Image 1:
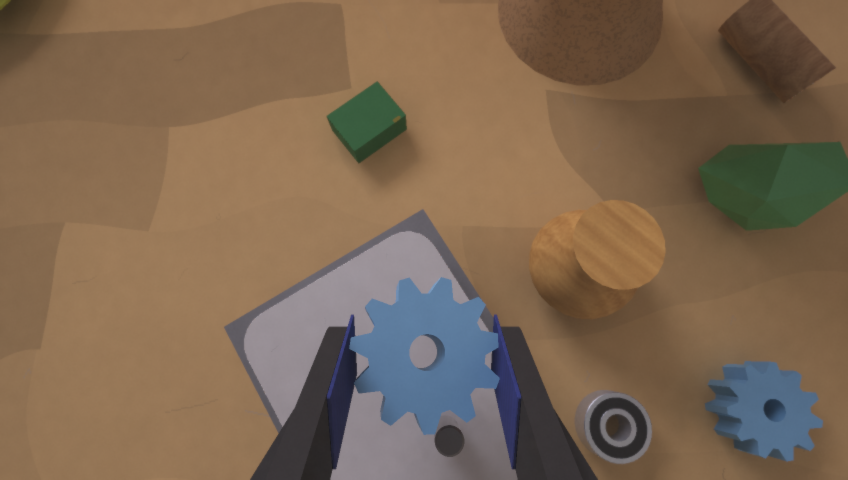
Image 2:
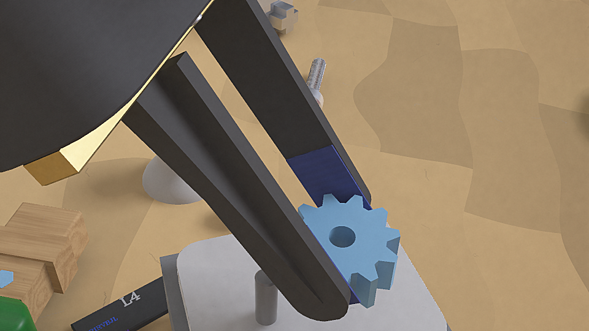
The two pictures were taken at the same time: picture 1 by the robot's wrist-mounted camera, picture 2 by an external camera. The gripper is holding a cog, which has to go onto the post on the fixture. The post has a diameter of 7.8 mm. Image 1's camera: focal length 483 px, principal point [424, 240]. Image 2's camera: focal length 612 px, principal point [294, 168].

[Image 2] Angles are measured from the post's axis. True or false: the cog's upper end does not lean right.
true

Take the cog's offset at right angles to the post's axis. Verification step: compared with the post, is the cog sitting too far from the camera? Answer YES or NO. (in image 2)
YES

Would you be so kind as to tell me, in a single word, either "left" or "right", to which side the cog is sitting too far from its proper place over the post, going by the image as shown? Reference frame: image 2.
right

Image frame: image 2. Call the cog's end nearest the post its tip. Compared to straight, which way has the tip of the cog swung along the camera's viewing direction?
Away from the camera

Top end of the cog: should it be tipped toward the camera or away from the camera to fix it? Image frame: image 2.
away
